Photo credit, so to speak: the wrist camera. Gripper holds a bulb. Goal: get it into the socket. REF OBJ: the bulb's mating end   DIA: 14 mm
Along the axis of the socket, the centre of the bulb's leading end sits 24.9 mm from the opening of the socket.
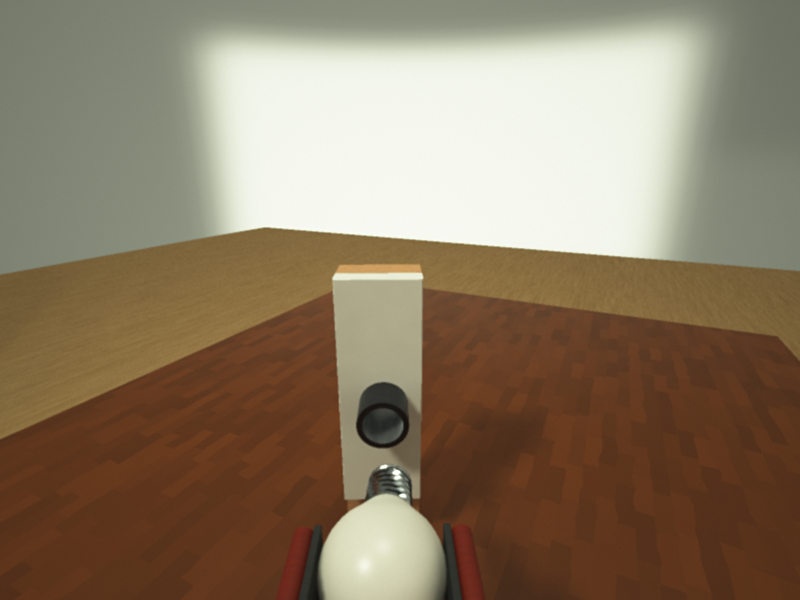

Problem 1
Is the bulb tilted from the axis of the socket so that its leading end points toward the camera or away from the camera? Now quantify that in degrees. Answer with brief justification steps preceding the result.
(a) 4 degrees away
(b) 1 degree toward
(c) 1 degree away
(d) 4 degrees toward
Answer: Leading end at [390, 482]
30 mm back along its center line: [383, 564]
If it were straight, that would be at [389, 571]
The difference has a component of 6.9 px toward the camera
At about 3.09 px/mm, that's 6.9 / 3.09 = 2.2 mm
Its tail end leans asin(2.2 / 30) = 4° that way, so its leading end points away from the camera
=> a
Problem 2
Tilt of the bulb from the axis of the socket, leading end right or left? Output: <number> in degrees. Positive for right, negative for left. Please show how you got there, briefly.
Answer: Leading end at [390, 482]
30 mm back along its center line: [383, 564]
If it were straight, that would be at [389, 571]
The difference has a component of 6.2 px left
At about 4.1 px/mm, that's 6.2 / 4.1 = 1.5 mm
Its tail end leans asin(1.5 / 30) = 3° that way, so its leading end points right
=> 3
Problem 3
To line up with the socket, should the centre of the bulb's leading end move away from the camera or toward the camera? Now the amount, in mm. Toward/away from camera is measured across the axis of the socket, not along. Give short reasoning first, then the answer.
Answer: Leading end at [390, 482], socket at [382, 426]
Gap along the axis ≈ 24.9 mm
Pushed straight in, it lands at [390, 433]
Its miss has a component of 7.1 px away from the camera
Scale that way ≈ 2.32 px/mm
Offset = 7.1 / 2.32 = 3.1 mm
=> toward, 3.1 mm
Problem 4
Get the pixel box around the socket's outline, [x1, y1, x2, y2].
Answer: [362, 408, 402, 443]
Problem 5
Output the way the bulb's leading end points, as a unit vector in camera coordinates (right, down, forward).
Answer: [0.03, -0.23, 0.97]
